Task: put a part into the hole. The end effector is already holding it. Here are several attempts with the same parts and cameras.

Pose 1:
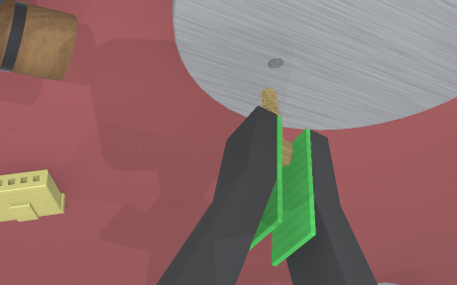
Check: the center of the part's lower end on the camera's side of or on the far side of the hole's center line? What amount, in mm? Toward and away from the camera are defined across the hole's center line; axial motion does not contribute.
1.0 mm to the far side

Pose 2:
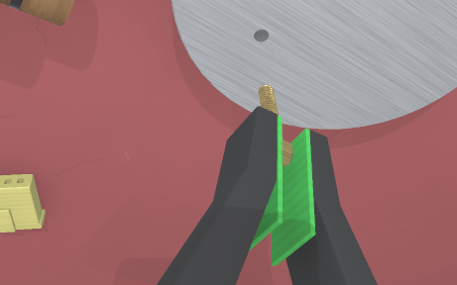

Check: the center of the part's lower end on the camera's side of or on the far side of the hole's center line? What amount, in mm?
1.2 mm to the far side

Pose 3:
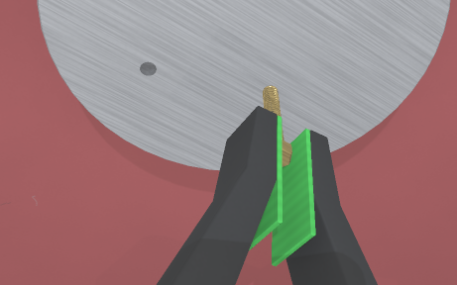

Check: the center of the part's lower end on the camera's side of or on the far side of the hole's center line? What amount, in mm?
1.3 mm to the far side

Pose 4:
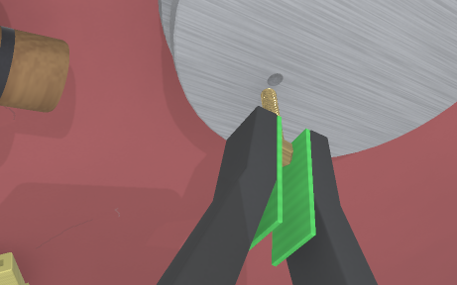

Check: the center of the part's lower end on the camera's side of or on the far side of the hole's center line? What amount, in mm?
2.2 mm to the far side

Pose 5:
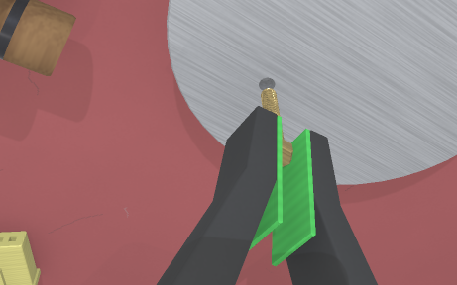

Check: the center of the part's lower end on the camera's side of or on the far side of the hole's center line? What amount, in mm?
0.0 mm

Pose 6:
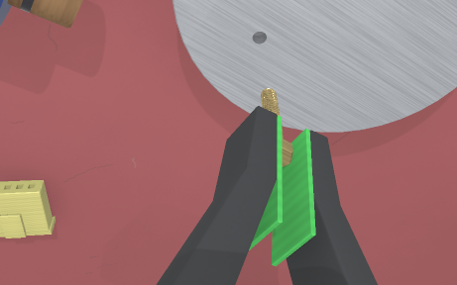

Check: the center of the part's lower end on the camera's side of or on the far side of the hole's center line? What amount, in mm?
0.0 mm

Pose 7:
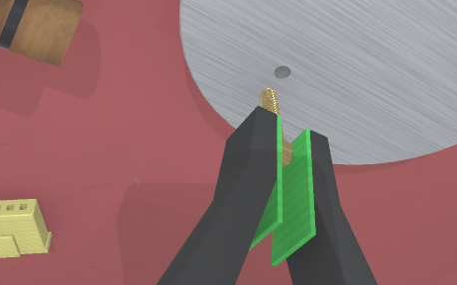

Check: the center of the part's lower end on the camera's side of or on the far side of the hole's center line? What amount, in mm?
4.8 mm to the far side
